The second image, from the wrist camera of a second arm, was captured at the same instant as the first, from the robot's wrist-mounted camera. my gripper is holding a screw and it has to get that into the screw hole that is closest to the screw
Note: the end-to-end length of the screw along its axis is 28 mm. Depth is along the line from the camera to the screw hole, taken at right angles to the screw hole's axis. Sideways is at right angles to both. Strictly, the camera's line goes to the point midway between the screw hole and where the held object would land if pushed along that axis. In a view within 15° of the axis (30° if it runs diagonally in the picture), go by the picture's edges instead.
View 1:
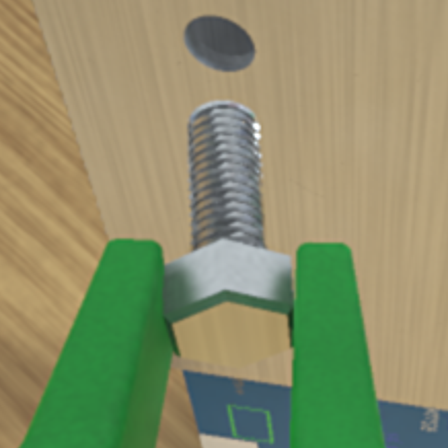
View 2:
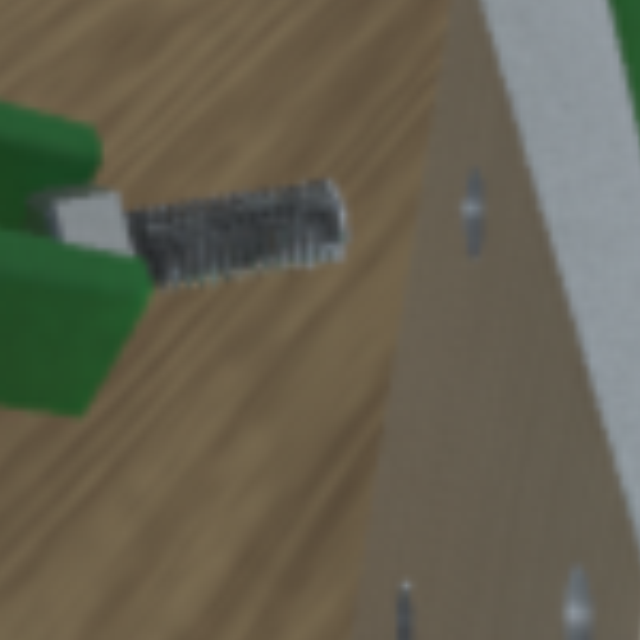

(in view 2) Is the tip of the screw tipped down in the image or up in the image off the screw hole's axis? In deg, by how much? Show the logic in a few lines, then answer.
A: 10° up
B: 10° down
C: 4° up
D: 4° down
Tip at [331, 220]
10 mm back along its center line: [229, 237]
If it were straight, that would be at [223, 217]
The difference has a component of 19.5 px down in the image
At about 11.22 px/mm, that's 19.5 / 11.22 = 1.7 mm
Its rear end leans asin(1.7 / 10) = 10° that way, so its tip points up in the image
So: A
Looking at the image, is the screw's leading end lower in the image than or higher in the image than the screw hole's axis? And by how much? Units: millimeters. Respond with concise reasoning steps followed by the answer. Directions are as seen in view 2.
Tip at [331, 220], screw hole at [474, 214]
Gap along the axis ≈ 14.3 mm
Pushed straight in, it lands at [484, 223]
Its miss has a component of 9.0 px down in the image
Scale that way ≈ 10.93 px/mm
Offset = 9.0 / 10.93 = 0.8 mm
So: Lower, 0.8 mm
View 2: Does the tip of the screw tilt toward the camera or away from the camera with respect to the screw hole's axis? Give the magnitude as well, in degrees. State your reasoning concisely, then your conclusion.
If it were straight, the screw would be seen about 81° from end-on
It's seen about 69° from end-on
Its rear end leans 81 - 69 = 12° toward the camera, so its tip points away from the camera
So: Away, 12°
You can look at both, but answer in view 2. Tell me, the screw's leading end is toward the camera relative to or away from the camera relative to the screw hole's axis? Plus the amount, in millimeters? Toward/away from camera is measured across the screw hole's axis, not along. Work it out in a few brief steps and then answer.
View 2: tip at [331, 220], screw hole at [474, 214]
View 1: tip at [222, 123], screw hole at [219, 44]
Let g be the gap along the axis, d the offset away from view 2's camera, and s the offset downward in view 2
s ≈ 0.8 mm
In view 2 it looks 13.0 mm out along the axis: 0.98 g + 0.21 d = 13.0
In view 1 it looks 3.1 mm across the axis (right is positive): -0.53 d + 0.85 s = 3.1
Solving: g = 14.2 mm, d = -4.6 mm
So: Toward, 4.6 mm
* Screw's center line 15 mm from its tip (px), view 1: [228, 232]
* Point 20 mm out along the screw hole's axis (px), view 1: [176, 170]
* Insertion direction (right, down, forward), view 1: [0.15, -0.85, 0.51]
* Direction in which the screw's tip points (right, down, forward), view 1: [-0.12, -0.86, 0.50]
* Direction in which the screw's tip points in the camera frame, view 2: [0.93, -0.09, 0.35]
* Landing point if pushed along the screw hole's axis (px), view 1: [251, 35]
